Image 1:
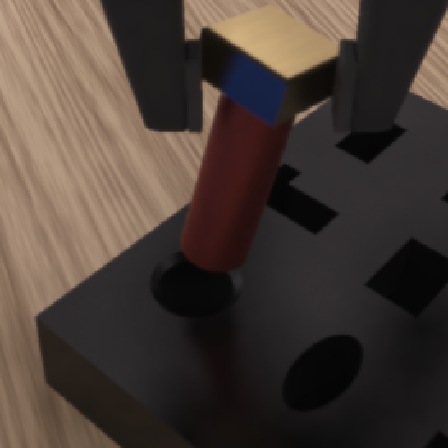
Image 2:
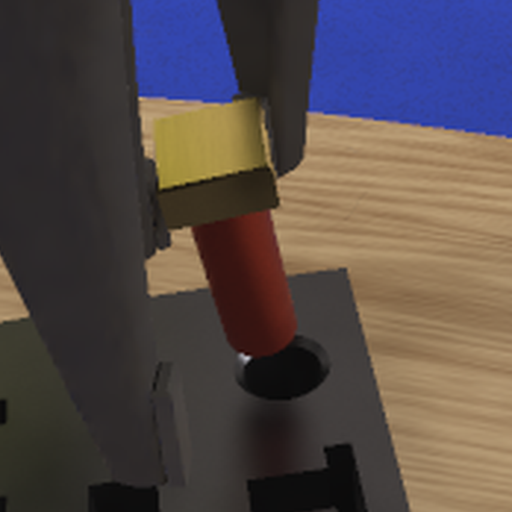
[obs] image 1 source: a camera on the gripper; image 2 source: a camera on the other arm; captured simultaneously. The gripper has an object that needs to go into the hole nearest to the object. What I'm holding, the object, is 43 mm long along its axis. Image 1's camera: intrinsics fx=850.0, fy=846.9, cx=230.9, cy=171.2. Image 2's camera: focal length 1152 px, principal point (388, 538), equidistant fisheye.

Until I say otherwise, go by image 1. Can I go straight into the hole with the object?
Not yet. Tilt the object's back end 11° left and 3° closer to the camera, pivoting on its tip. Shift the object 2.8 mm left and 0.9 mm farther from the camera. Then slide it straight in.
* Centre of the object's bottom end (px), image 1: (213, 251)
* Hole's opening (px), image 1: (196, 282)
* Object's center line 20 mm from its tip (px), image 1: (240, 163)
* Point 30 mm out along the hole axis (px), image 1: (200, 158)
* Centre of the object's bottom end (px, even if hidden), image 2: (262, 331)
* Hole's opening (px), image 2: (281, 366)
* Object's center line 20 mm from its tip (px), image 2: (239, 252)
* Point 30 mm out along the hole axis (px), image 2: (267, 227)
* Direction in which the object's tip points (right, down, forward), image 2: [0.09, 0.46, 0.88]
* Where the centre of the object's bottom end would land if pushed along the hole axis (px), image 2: (267, 373)
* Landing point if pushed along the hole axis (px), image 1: (211, 286)

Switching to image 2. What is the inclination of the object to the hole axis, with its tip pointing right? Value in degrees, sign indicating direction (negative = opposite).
6
